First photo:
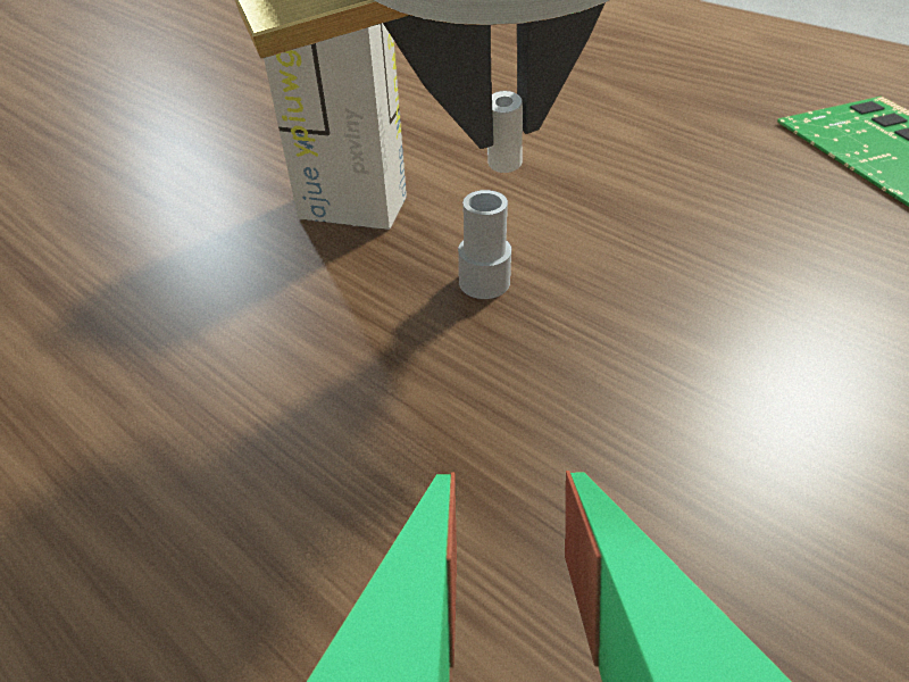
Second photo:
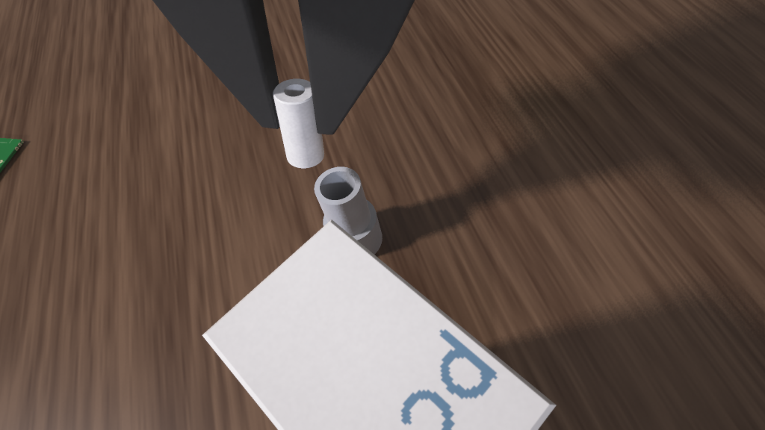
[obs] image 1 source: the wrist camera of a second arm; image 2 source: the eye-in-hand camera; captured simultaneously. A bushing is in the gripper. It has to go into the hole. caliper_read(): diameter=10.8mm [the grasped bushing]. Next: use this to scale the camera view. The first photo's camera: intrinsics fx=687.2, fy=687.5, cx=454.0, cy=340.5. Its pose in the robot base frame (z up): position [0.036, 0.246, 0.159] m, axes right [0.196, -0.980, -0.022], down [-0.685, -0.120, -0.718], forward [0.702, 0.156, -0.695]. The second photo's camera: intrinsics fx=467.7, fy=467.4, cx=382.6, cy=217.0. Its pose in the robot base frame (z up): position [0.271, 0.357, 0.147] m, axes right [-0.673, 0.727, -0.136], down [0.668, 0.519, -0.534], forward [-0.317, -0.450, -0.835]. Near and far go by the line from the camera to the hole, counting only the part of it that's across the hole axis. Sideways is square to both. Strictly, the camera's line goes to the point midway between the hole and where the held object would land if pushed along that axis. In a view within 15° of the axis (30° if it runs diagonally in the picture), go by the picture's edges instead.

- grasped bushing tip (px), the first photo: (505, 161)
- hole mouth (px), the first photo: (485, 202)
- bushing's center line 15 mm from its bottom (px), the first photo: (504, 121)
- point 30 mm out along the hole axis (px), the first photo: (486, 116)
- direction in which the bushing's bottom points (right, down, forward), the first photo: [0.07, 0.58, 0.81]
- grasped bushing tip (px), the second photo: (305, 155)
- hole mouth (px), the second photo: (337, 185)
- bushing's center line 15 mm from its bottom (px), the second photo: (298, 112)
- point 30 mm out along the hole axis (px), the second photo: (311, 116)
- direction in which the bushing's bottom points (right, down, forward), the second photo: [0.00, 0.64, 0.77]
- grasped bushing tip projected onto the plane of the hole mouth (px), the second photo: (317, 183)
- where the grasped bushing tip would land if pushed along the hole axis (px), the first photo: (503, 198)
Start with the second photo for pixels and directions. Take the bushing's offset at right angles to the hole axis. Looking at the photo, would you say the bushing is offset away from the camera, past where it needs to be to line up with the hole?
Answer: Yes
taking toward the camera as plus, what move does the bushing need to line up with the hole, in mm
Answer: +3.7 mm
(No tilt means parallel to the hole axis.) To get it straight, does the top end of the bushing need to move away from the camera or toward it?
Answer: Toward
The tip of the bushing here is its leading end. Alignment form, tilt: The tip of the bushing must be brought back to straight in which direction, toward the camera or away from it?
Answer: The tip must be brought back 4° away from the camera.
